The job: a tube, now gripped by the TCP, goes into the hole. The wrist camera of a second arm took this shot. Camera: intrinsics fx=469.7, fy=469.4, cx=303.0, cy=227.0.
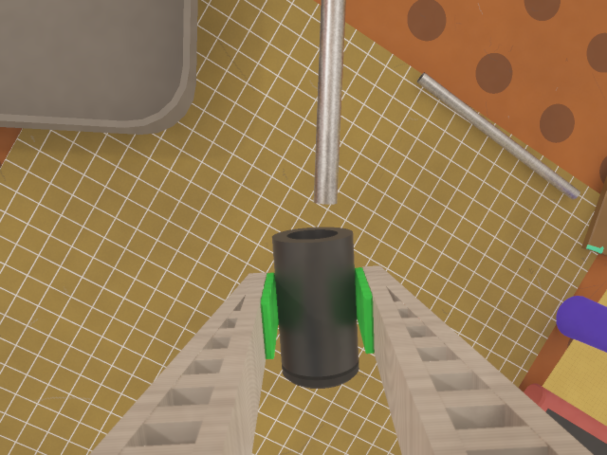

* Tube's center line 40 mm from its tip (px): (332,26)
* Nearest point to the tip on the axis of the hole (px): (310,205)
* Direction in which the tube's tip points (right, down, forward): [-0.03, 0.99, 0.17]

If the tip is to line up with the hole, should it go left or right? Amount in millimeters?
Left, 3.5 mm

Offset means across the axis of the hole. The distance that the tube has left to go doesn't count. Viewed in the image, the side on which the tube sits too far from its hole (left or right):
Right
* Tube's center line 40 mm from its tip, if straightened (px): (315,26)
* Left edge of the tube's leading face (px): (313,202)
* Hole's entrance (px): (312,234)
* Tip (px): (325,202)
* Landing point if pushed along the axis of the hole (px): (326,230)
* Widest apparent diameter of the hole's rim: 51 px
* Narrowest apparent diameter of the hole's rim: 9 px

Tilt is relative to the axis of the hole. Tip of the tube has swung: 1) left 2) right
1
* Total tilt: 6 degrees
